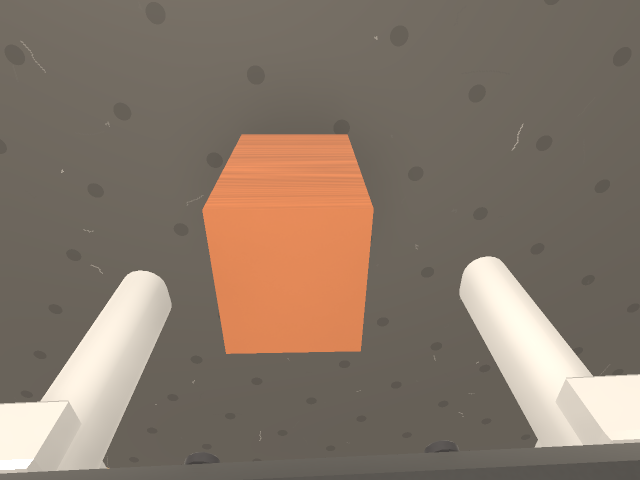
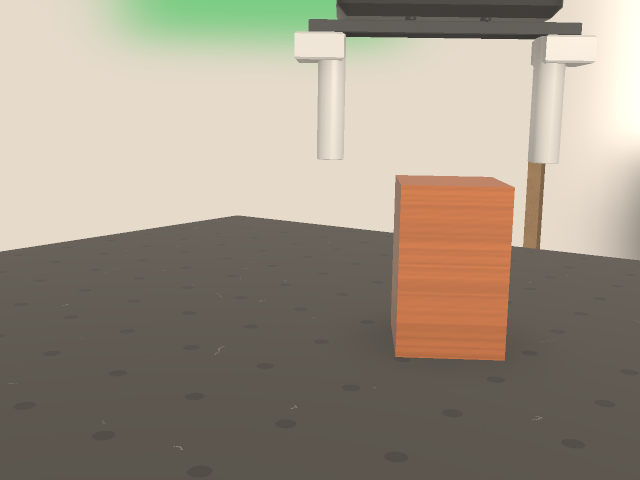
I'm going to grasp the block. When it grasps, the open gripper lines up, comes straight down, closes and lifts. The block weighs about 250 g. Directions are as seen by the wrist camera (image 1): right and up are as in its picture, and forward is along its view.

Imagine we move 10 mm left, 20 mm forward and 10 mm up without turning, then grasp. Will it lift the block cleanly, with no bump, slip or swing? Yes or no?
Yes

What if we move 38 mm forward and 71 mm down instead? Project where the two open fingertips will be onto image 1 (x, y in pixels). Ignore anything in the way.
(206, 451) and (426, 441)

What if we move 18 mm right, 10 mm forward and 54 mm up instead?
(235, 131) and (502, 122)

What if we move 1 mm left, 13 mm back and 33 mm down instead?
(146, 420) and (473, 404)

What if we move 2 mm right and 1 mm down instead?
(174, 298) and (465, 286)
